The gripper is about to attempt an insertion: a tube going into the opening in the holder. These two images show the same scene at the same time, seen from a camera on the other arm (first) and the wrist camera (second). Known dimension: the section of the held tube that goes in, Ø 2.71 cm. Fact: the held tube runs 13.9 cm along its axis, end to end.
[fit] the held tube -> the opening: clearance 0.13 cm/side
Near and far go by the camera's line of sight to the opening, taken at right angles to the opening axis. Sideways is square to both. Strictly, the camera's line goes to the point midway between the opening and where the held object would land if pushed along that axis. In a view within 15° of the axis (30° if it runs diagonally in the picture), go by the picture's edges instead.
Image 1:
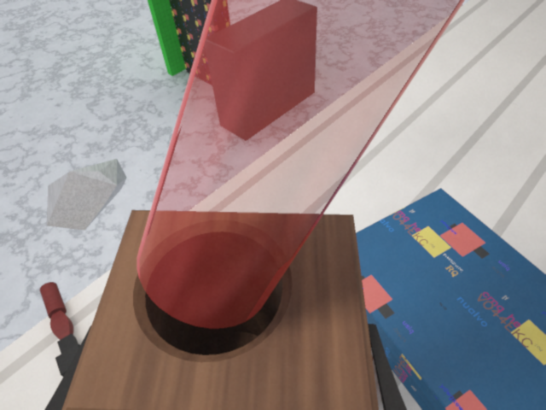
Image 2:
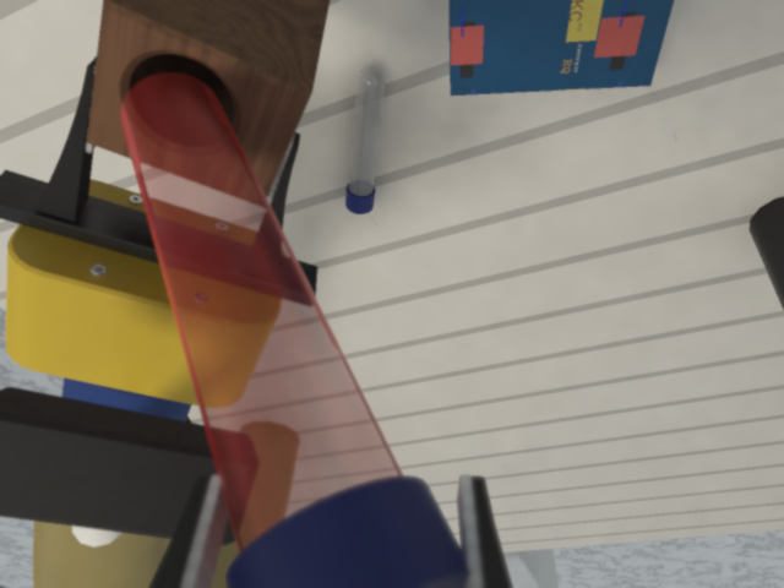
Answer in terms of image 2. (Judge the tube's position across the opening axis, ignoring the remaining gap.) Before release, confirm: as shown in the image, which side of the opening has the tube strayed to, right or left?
Left
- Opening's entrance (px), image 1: (213, 281)
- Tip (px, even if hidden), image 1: (205, 270)
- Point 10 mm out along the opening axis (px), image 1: (207, 256)
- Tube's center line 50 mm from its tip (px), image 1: (318, 28)
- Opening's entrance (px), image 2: (181, 107)
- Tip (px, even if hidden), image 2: (173, 117)
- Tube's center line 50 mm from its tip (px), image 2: (215, 228)
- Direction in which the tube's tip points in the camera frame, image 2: [-0.42, -0.69, 0.58]
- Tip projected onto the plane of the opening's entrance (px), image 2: (177, 107)
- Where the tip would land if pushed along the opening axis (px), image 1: (208, 283)
